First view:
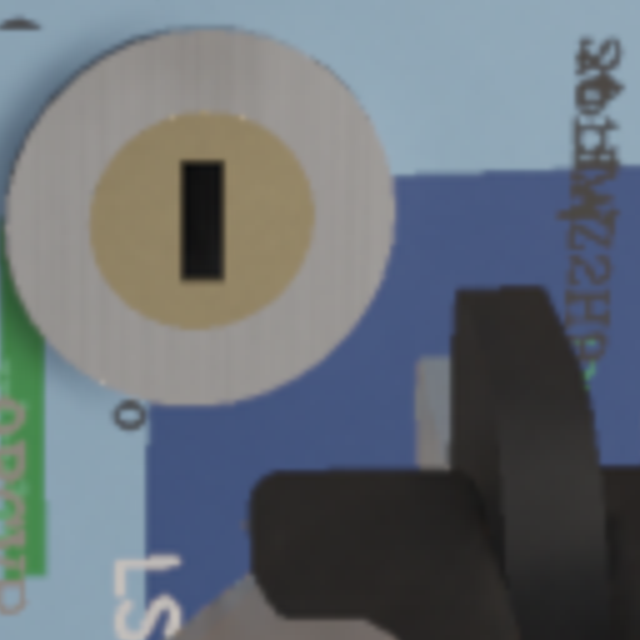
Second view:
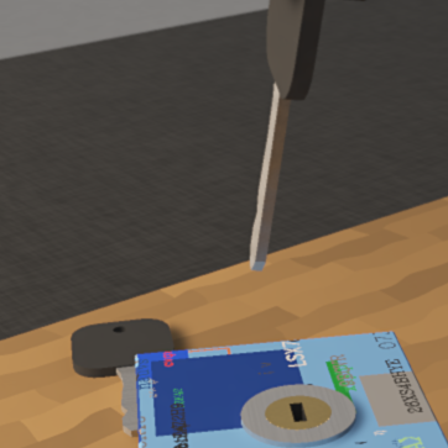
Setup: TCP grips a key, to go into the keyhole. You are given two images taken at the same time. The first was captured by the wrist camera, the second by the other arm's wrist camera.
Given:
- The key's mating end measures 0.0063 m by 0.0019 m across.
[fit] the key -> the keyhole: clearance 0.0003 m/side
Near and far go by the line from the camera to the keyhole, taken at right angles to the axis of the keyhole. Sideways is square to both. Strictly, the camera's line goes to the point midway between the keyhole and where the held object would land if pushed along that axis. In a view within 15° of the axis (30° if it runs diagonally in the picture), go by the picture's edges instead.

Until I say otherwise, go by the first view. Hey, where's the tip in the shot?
[436, 409]
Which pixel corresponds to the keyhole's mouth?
[202, 221]
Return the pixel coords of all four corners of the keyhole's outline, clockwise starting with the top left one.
[180, 160], [224, 159], [223, 281], [179, 282]
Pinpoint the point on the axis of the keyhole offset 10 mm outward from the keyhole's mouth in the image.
[231, 278]
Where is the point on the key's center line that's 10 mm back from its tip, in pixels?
[449, 462]
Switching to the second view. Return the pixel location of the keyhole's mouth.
[298, 412]
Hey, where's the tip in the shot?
[255, 267]
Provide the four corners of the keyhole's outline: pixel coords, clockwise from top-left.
[289, 403], [302, 402], [307, 421], [294, 422]
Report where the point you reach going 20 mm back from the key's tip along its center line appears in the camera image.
[271, 160]
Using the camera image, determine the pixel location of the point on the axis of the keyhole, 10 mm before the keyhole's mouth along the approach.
[296, 364]
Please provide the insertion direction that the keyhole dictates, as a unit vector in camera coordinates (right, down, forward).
[0.03, 0.87, 0.50]
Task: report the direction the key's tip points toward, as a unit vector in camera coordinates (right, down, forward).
[-0.14, 0.80, 0.58]
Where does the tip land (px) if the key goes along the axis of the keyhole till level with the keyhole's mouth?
[263, 414]
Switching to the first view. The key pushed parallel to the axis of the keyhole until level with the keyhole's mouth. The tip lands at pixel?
[319, 222]
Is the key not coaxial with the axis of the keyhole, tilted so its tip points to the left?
No
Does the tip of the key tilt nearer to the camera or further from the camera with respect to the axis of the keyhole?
Further
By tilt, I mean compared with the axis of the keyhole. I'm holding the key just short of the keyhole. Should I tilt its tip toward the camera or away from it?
Toward the camera.
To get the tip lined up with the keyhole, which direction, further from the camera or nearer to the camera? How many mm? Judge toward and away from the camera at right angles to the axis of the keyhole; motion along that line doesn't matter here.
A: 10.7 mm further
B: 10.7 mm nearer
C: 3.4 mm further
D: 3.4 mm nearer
D
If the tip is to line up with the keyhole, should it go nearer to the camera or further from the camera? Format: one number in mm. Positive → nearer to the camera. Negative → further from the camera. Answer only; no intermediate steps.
+3.4
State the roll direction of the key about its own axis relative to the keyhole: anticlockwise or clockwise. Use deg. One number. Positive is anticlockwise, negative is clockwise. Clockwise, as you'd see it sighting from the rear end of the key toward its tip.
+1
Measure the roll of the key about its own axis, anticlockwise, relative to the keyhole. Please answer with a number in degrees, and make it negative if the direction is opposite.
+1
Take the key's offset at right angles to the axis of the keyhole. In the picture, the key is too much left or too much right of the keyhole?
Too much right
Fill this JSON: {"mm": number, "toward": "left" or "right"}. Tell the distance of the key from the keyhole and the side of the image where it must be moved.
{"mm": 5.5, "toward": "left"}
